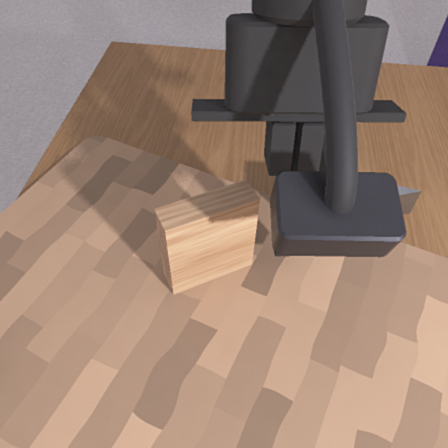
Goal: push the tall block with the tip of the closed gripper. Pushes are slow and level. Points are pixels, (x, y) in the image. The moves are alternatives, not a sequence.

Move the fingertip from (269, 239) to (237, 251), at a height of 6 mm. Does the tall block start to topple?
No.

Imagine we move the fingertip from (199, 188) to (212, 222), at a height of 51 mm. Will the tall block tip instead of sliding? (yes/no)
yes

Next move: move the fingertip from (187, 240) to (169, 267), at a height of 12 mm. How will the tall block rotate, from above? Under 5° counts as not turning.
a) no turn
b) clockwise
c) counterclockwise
c

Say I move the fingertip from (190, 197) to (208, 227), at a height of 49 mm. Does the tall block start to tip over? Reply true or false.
true

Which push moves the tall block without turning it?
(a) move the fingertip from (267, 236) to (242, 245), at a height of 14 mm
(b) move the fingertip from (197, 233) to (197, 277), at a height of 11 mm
(a)

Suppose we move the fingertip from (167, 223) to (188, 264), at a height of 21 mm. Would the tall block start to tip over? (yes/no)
no
